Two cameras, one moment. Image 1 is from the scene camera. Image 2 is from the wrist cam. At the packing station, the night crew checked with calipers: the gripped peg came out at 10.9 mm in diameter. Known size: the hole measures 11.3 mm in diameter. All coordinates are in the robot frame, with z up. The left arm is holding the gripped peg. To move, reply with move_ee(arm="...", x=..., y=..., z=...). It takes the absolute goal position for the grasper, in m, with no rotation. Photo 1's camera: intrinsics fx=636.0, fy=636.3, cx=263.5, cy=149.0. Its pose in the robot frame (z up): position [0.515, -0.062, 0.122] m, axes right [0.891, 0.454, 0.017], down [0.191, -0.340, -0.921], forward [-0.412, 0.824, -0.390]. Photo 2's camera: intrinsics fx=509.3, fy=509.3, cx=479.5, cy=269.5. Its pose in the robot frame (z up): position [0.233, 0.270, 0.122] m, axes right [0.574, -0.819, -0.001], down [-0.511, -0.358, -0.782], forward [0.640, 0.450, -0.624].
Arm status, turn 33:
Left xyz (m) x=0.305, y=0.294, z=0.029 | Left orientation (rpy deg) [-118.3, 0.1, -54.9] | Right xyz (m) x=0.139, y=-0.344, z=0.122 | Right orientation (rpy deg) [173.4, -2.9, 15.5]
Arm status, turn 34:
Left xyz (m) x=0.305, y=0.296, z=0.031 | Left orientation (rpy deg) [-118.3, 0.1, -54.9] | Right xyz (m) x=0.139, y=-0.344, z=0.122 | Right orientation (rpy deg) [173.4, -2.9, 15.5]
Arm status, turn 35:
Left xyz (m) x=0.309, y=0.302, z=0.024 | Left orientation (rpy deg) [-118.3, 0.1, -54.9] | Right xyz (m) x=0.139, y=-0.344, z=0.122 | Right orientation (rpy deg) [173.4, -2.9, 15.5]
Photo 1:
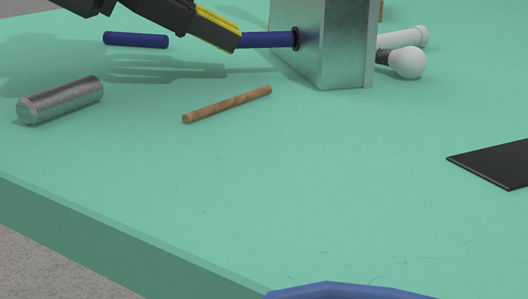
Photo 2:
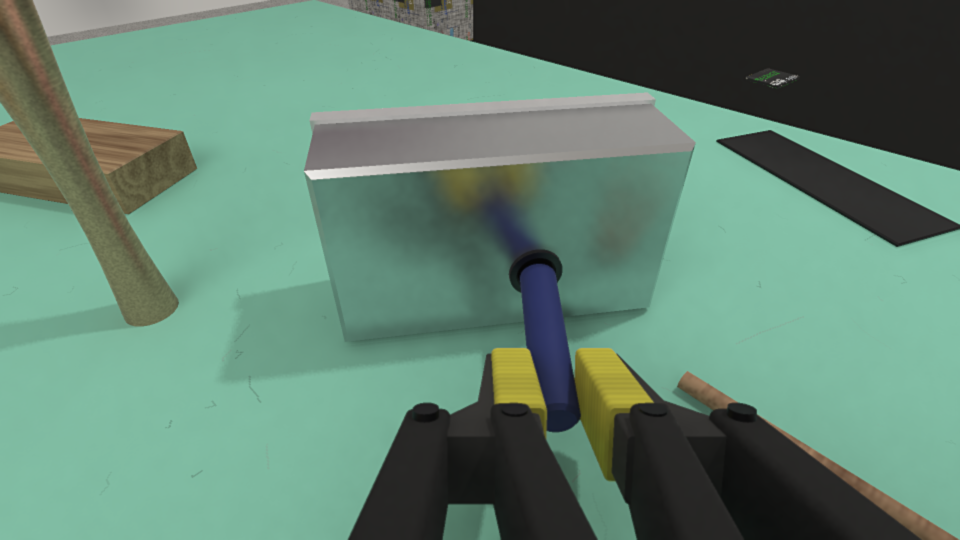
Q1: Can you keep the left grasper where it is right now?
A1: move_ee(arm="left", x=0.309, y=0.302, z=0.024)
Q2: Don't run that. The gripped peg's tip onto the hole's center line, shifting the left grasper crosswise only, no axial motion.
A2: move_ee(arm="left", x=0.309, y=0.302, z=0.024)
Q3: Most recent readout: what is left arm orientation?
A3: [-118.3, 0.1, -54.9]
